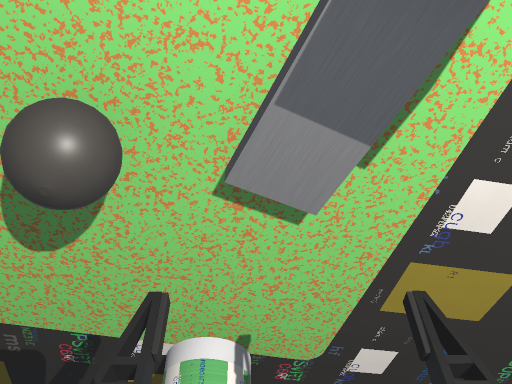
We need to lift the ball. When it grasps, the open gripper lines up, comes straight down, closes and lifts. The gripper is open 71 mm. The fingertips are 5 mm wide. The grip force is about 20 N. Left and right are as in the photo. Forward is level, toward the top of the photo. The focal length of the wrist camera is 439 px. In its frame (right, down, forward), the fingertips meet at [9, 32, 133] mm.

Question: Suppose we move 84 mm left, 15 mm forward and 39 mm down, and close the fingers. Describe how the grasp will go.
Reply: It slips out of the fingers as they lift.

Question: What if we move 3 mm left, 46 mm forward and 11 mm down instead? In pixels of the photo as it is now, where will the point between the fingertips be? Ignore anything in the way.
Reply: [279, 151]

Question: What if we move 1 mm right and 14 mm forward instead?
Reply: [292, 266]
